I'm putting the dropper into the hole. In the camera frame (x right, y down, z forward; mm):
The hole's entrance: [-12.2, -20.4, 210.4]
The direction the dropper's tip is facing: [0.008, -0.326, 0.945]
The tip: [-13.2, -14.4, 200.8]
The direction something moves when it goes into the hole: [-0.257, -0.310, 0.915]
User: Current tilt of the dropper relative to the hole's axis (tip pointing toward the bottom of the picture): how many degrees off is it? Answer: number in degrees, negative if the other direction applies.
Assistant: 0
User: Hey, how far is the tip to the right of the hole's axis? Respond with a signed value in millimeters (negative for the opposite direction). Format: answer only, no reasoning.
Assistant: -3.8
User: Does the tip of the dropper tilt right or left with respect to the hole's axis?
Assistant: Right
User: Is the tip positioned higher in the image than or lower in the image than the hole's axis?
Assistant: Lower
